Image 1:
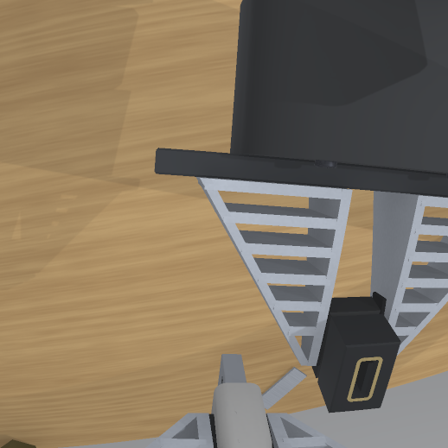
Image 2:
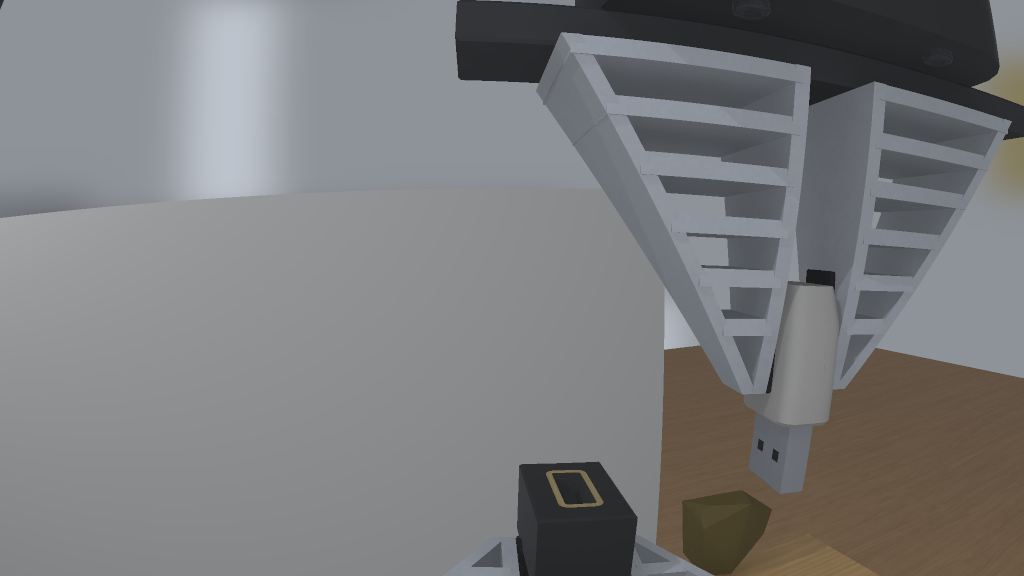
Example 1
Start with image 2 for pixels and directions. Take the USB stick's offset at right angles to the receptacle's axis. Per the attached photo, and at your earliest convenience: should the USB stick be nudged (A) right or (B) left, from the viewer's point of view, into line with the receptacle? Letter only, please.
B

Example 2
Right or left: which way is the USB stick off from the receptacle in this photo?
It's off to the right.

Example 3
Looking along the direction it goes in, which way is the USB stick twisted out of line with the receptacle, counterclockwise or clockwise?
It's twisted 2° clockwise out of line.

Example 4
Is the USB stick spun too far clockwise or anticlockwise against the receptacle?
clockwise

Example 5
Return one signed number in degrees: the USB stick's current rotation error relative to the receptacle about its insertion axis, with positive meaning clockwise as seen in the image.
2
